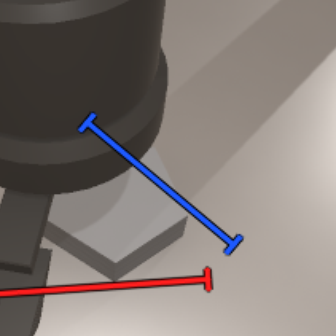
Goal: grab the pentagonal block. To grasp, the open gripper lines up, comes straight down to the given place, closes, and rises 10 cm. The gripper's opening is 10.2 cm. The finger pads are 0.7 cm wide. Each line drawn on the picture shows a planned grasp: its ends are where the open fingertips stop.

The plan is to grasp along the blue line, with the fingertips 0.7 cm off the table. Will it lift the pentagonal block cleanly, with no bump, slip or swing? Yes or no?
No
